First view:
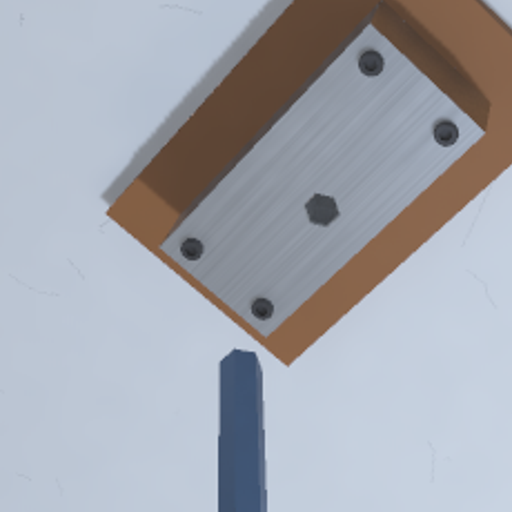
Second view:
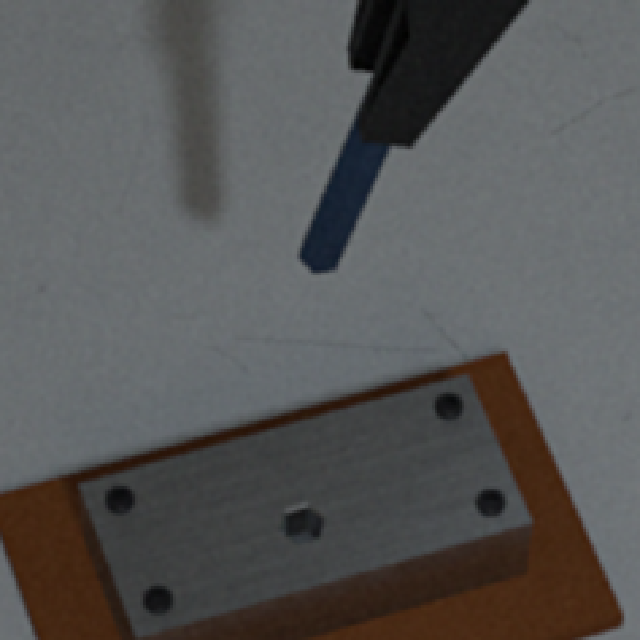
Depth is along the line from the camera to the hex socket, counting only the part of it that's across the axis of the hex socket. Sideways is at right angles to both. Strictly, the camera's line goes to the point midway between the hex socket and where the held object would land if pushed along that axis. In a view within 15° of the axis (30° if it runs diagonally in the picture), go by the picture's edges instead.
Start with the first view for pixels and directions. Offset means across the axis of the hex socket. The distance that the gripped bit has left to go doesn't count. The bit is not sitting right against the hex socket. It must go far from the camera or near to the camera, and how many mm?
Far from the camera, by 4.5 mm.
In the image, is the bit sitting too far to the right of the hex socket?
No
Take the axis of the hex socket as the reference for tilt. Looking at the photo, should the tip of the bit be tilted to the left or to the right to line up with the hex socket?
To the right.
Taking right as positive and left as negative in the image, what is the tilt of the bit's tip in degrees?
-14.2°
